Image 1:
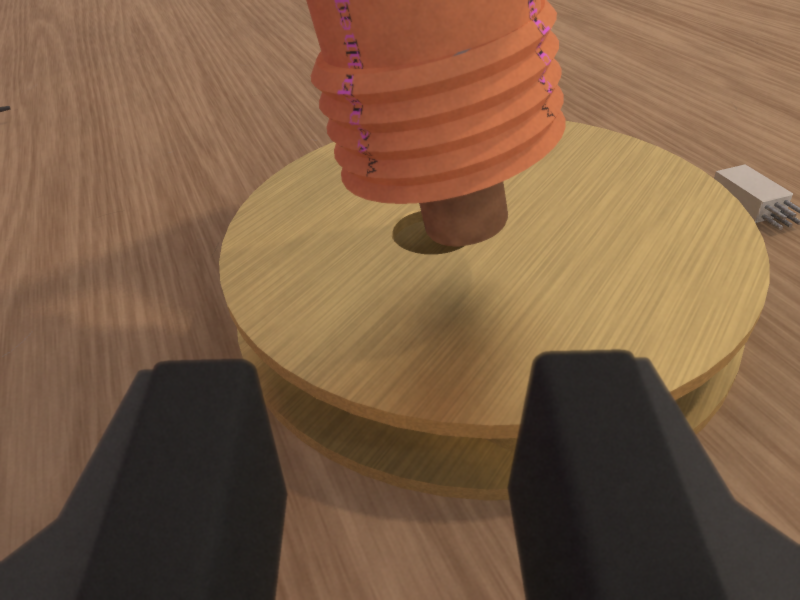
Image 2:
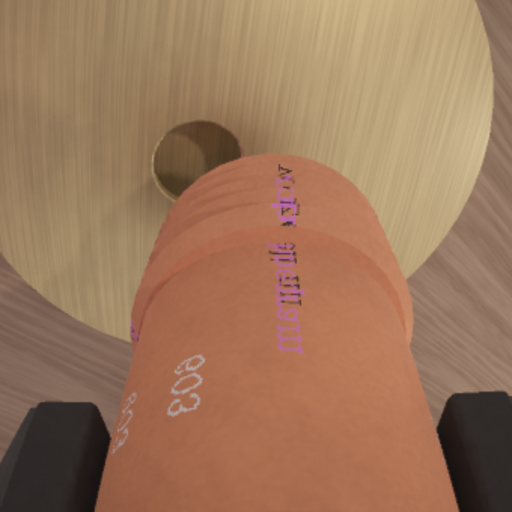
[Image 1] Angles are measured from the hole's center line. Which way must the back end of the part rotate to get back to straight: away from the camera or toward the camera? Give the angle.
Toward the camera, 3°
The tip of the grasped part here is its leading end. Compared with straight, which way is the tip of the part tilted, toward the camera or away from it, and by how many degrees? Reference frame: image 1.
Toward the camera, 3°
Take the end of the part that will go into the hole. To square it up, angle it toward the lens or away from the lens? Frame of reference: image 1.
Away from the lens
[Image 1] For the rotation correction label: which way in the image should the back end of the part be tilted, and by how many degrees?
Right, 10°
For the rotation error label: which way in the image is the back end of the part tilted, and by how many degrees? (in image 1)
Left, 10°
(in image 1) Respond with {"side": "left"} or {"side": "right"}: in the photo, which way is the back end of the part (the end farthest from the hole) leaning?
{"side": "left"}
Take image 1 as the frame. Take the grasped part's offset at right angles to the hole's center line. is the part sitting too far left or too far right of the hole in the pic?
too far right
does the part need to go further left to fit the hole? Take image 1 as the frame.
yes
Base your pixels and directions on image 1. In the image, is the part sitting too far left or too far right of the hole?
Right
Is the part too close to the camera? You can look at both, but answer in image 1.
Yes.
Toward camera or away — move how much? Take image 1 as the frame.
17.6 mm away from the camera.
